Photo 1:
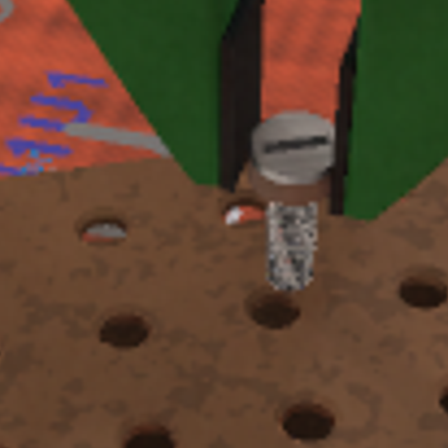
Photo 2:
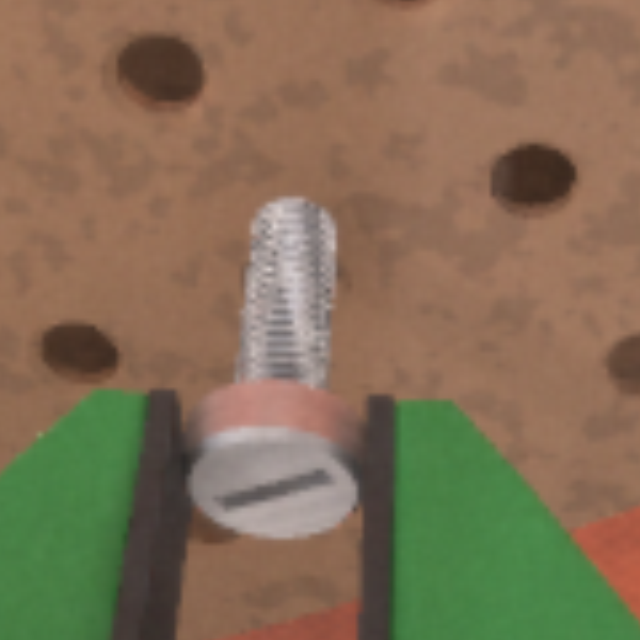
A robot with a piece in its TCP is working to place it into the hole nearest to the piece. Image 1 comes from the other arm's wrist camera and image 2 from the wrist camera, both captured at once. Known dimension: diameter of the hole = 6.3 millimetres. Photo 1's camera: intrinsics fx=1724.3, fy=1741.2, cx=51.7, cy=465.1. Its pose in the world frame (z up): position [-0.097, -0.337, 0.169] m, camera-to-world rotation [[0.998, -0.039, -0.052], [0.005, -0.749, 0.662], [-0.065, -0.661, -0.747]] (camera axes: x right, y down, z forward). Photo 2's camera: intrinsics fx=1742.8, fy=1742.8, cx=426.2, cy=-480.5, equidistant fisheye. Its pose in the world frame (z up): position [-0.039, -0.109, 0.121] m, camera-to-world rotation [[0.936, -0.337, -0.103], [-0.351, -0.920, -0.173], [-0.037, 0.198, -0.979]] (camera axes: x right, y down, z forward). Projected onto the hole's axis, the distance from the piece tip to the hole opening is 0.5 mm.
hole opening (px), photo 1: (275, 306)
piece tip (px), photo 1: (289, 274)
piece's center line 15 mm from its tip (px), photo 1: (293, 196)
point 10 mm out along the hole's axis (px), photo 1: (277, 246)
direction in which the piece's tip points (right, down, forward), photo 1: [0.08, 0.53, 0.84]
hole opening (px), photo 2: (294, 283)
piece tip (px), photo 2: (294, 225)
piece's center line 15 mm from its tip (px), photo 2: (281, 381)
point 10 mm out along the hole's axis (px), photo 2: (280, 367)
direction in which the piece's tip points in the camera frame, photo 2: [0.00, -0.35, 0.94]
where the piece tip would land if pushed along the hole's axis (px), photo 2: (295, 221)
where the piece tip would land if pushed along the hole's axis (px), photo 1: (289, 277)

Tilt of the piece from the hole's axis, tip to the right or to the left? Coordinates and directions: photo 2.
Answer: left

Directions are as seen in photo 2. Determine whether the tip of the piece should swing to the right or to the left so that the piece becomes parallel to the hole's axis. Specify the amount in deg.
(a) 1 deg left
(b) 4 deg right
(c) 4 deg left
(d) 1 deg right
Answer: b

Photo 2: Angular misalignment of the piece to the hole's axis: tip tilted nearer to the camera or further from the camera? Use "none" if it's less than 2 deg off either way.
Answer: nearer

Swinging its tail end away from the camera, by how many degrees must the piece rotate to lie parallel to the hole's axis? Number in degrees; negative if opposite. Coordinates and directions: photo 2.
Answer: -9

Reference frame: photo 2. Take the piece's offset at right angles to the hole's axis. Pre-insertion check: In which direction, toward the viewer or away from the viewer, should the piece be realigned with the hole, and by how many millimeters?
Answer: Away from the viewer, 5.6 mm

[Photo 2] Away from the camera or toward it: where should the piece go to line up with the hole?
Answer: Away from it

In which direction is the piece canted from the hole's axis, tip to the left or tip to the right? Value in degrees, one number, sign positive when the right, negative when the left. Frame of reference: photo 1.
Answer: 0

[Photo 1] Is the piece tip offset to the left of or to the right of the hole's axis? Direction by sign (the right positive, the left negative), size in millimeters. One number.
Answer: 1.6
